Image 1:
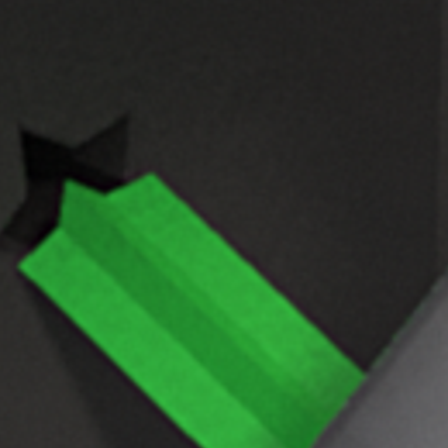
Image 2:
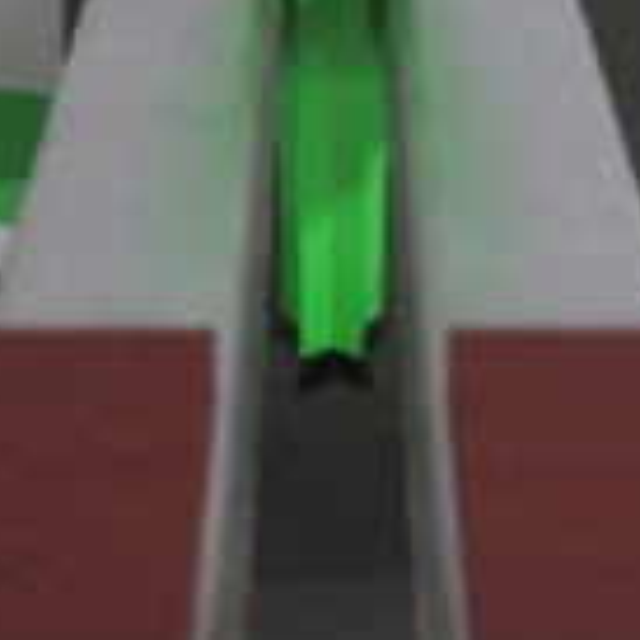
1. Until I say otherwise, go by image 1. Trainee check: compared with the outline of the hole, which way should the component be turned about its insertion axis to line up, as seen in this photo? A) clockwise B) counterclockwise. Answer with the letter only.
B

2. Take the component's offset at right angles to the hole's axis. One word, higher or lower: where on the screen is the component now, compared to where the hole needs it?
lower

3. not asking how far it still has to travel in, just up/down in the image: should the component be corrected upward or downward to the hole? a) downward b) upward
b

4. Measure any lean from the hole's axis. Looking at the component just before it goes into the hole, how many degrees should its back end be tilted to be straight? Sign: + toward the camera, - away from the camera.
+8.9°

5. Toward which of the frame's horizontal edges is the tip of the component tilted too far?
Toward the top edge

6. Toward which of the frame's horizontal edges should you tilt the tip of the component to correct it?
Toward the bottom edge
